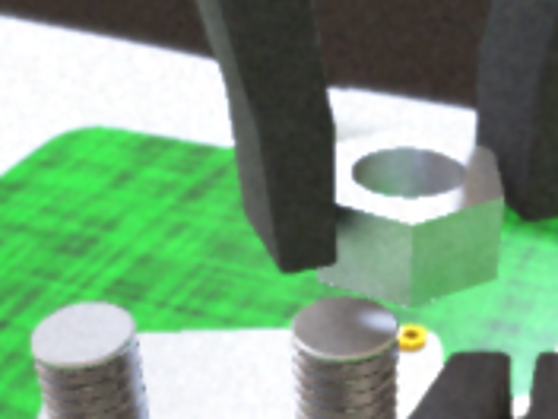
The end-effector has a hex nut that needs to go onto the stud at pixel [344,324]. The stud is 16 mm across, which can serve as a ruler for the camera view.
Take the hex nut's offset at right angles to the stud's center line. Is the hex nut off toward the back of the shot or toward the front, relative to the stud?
Toward the back
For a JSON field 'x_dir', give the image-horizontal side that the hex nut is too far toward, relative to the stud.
right
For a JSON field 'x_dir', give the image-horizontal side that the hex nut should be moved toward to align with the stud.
left
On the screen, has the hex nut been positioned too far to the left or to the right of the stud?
It has been positioned too far to the right.
